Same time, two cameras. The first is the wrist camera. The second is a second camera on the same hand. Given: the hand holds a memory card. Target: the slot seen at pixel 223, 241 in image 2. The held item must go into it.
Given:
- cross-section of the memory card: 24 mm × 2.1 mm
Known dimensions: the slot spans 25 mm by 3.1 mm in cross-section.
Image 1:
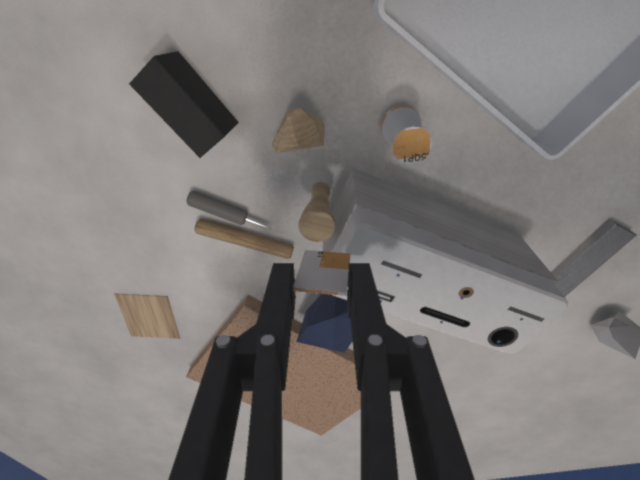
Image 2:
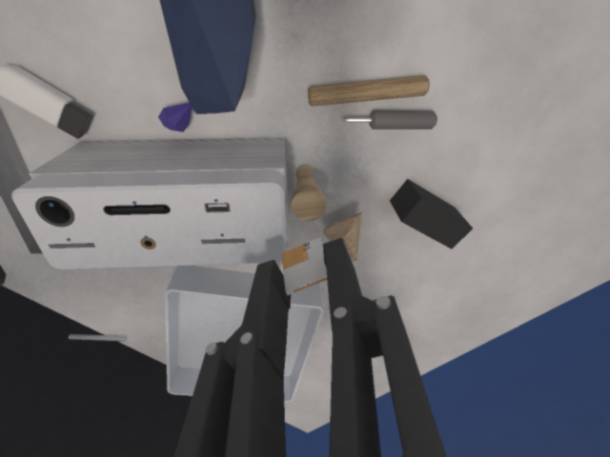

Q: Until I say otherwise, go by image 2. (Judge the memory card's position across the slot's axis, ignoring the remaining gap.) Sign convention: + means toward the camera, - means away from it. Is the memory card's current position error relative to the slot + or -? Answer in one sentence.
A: The error is +.

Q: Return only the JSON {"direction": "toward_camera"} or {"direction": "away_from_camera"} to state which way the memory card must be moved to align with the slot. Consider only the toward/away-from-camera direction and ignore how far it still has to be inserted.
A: {"direction": "away_from_camera"}

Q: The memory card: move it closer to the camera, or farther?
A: Farther

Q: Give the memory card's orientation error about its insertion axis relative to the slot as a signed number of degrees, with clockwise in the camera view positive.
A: -21.6°

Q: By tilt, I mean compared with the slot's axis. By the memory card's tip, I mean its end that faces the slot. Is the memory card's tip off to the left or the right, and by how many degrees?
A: The left, 4.9°

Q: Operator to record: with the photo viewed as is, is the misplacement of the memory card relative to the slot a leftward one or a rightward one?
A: Rightward
